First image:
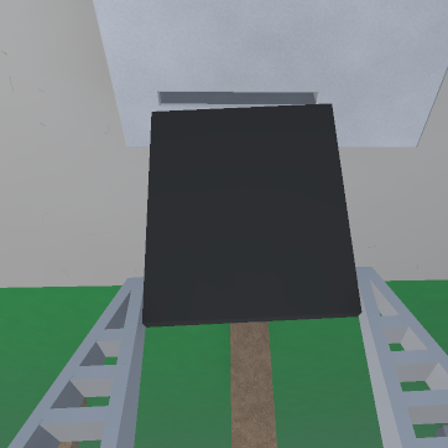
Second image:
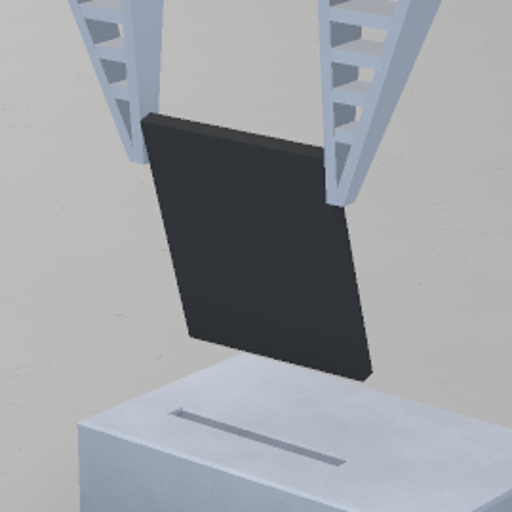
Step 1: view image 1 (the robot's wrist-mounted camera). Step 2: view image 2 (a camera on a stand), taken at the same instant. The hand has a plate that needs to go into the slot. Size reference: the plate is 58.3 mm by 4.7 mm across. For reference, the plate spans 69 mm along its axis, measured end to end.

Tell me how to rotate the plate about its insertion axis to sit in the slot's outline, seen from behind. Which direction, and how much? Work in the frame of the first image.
Clockwise, 3 degrees
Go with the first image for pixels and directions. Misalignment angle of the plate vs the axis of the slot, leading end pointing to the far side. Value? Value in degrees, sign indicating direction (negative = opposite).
-17
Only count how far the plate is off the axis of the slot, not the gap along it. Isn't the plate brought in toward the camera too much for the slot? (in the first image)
Yes
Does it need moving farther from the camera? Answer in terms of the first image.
Yes.
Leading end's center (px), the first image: [242, 111]
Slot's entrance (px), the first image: [239, 99]
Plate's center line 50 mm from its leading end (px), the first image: [249, 254]
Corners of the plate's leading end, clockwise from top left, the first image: [151, 111], [331, 102], [329, 112], [154, 120]
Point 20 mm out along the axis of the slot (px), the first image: [240, 132]
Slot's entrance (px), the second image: [257, 435]
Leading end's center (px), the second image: [279, 355]
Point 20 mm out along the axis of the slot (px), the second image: [257, 367]
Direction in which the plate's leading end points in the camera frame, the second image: [0.15, 0.76, 0.63]
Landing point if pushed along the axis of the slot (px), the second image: [279, 426]
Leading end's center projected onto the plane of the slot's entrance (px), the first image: [240, 77]
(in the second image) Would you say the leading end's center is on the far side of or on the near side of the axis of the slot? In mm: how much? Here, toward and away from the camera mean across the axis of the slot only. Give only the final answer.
Far side, 6.7 mm
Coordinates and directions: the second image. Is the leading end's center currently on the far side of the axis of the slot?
Yes
